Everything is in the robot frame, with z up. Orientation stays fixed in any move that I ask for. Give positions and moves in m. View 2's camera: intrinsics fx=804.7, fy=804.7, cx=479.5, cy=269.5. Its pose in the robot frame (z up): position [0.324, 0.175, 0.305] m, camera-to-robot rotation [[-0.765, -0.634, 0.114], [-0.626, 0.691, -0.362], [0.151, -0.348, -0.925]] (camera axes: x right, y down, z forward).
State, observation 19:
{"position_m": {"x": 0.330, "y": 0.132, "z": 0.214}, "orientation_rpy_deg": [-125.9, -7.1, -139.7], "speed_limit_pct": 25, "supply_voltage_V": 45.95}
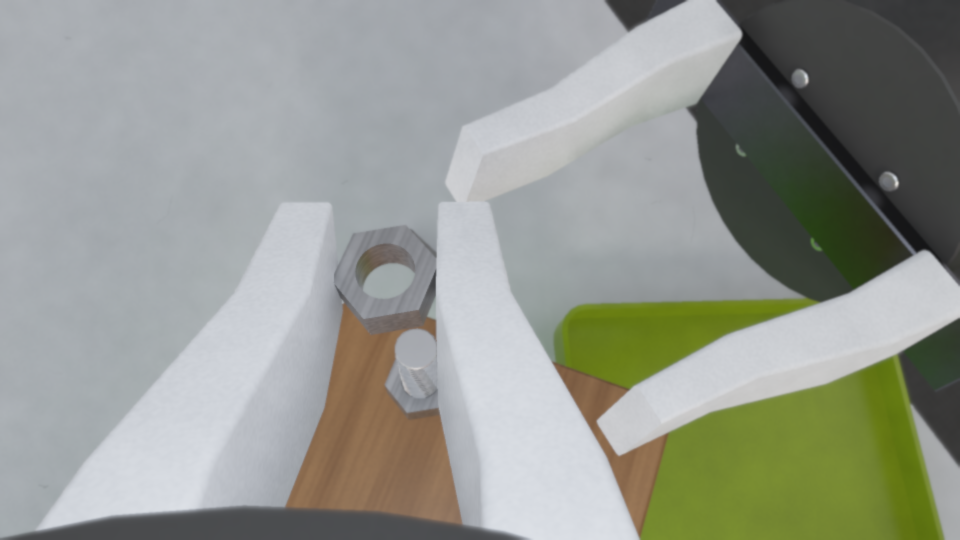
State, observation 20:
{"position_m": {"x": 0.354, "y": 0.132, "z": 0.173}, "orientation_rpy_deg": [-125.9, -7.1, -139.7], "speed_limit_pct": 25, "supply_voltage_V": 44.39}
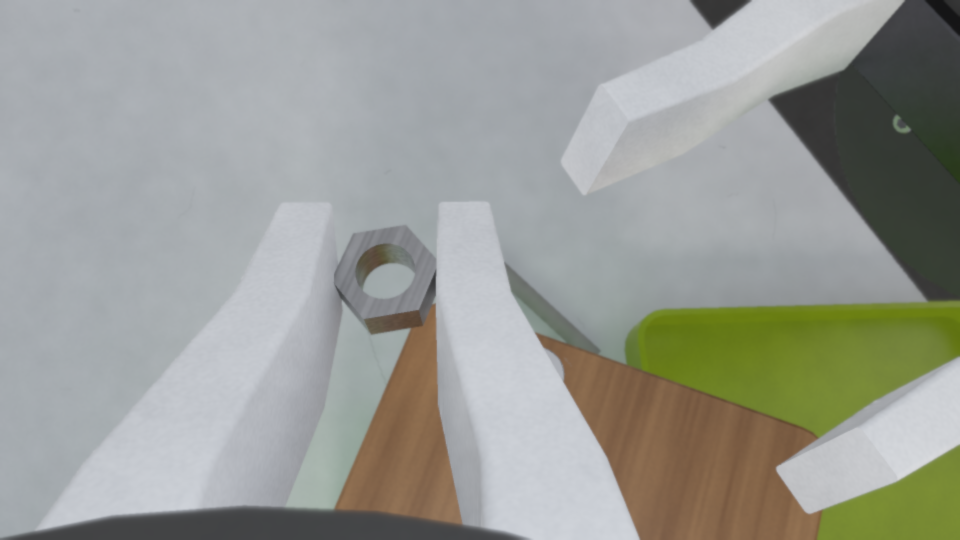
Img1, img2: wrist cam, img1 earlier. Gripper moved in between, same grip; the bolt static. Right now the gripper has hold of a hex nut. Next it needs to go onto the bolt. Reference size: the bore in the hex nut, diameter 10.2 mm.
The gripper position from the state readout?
{"x": 0.354, "y": 0.132, "z": 0.173}
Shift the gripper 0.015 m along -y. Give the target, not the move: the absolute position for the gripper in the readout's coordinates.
{"x": 0.354, "y": 0.117, "z": 0.173}
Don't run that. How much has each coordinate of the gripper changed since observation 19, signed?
{"x": 0.024, "y": 0.000, "z": -0.041}
